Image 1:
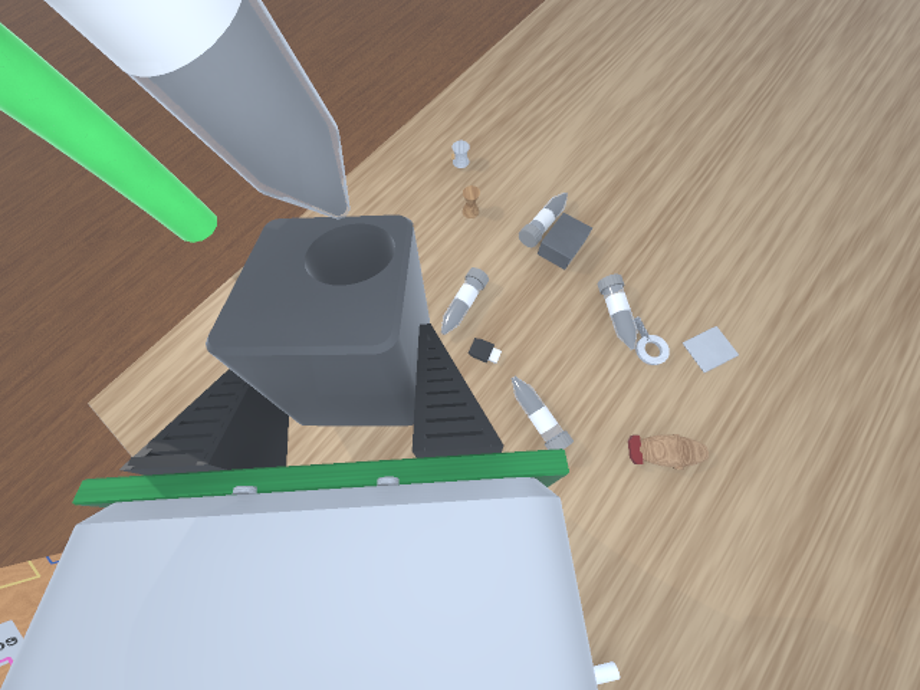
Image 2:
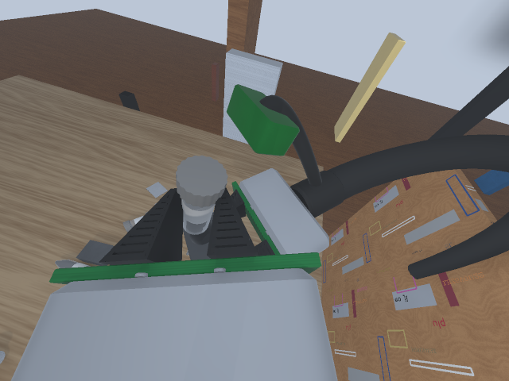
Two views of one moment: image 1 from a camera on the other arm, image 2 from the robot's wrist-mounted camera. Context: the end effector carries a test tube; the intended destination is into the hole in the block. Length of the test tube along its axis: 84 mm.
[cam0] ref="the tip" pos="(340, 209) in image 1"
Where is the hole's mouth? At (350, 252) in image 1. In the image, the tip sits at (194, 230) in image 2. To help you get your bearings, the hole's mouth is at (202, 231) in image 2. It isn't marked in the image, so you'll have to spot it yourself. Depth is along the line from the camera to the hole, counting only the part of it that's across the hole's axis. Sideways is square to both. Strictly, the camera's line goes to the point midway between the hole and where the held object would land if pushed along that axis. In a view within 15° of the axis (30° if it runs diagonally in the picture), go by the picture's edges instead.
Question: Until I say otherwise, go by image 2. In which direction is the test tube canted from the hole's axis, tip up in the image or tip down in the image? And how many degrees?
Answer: Down, 1 degree

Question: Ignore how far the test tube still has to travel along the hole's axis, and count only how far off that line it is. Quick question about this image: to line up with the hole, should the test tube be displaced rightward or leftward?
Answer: It should be displaced rightward.

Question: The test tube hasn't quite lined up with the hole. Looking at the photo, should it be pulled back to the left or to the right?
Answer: It should be pulled back to the right.

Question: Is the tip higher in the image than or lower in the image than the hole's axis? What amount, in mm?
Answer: Lower, 1.7 mm

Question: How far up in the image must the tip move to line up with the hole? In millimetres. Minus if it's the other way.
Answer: +1.7

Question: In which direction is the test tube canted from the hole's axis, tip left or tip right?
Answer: Left
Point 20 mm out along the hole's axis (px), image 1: (321, 179)
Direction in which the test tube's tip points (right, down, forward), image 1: [0.19, 0.20, 0.96]
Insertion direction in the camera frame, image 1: [0.05, 0.53, 0.85]
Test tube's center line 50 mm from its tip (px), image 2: (198, 204)
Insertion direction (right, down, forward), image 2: [0.07, 0.50, 0.86]
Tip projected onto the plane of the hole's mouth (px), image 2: (198, 233)
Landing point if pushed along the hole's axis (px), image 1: (352, 242)
